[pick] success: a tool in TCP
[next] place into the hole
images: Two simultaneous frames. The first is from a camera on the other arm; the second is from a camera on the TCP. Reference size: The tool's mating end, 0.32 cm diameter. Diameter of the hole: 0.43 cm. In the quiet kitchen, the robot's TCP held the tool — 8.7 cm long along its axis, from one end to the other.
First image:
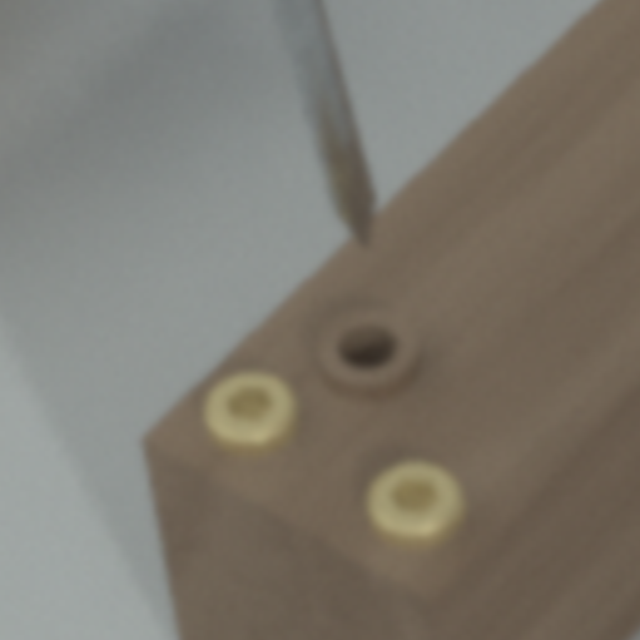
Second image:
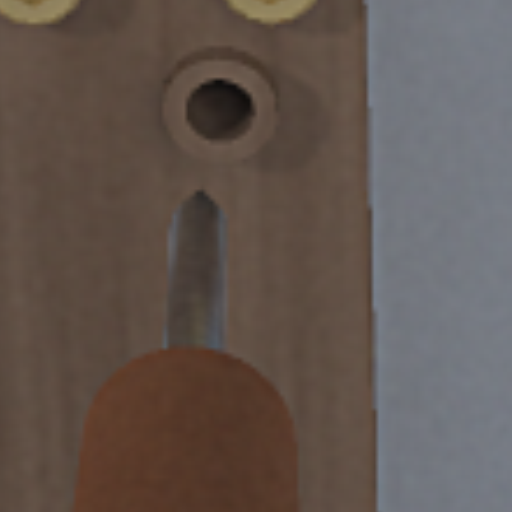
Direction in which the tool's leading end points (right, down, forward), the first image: [0.14, 0.52, 0.84]
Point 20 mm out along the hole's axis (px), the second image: (203, 275)
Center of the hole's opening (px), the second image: (220, 111)
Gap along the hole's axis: 10 mm
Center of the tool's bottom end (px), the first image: (366, 246)
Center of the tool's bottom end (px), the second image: (200, 193)
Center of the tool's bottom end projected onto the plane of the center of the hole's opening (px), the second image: (209, 114)
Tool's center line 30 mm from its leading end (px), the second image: (190, 420)
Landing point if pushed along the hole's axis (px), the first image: (377, 349)
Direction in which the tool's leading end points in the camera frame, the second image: [0.08, -0.21, 0.97]
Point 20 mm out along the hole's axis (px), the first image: (344, 137)
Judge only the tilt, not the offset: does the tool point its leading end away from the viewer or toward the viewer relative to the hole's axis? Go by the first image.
Away
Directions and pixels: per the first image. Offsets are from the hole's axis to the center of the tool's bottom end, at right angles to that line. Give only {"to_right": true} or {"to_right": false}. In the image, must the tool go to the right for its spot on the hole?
{"to_right": false}
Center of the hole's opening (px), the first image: (367, 347)
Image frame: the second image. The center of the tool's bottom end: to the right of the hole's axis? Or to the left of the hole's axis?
Left
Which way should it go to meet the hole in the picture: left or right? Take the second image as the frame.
Right
